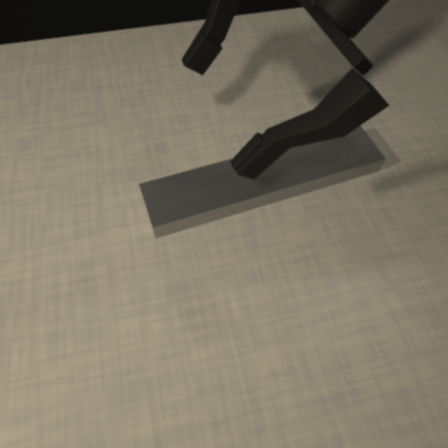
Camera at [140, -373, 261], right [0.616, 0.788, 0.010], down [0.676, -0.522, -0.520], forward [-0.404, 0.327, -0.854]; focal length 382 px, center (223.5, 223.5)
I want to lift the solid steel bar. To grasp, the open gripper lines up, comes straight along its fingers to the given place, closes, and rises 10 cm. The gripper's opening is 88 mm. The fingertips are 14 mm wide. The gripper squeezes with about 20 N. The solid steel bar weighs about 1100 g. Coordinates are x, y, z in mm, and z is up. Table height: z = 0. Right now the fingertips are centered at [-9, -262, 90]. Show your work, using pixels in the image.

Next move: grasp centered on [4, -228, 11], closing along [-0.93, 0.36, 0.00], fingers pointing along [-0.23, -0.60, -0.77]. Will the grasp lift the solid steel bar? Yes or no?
Open fingertips: [241, 140] and [277, 221]
Their height above the table: 11 mm
Way in: clear.
The fingers overlap it by 13 mm from their tips.
Width at the pads: 44 mm
Once gripped, the pads press on it head-on.
Weight: about 1100 g
Center of mass: [264, 177]
The pads can hold that.
Answer: Yes
